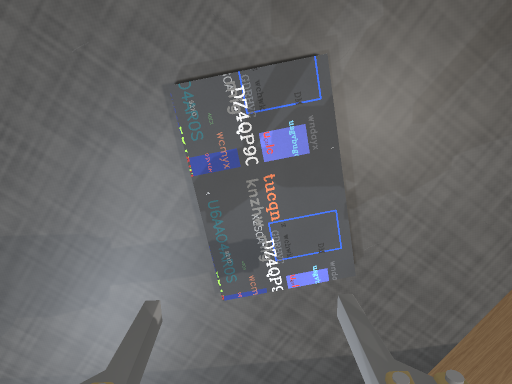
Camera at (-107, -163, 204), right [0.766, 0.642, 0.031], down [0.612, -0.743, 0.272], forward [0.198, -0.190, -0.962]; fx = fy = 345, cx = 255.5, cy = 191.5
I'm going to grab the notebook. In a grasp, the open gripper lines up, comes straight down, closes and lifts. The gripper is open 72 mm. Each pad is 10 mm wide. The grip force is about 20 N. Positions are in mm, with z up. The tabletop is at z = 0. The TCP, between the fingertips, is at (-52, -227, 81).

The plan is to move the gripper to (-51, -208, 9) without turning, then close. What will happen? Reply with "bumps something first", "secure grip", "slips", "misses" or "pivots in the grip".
bumps something first

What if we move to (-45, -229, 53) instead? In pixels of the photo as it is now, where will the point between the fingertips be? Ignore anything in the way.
(256, 284)

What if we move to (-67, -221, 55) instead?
(232, 249)
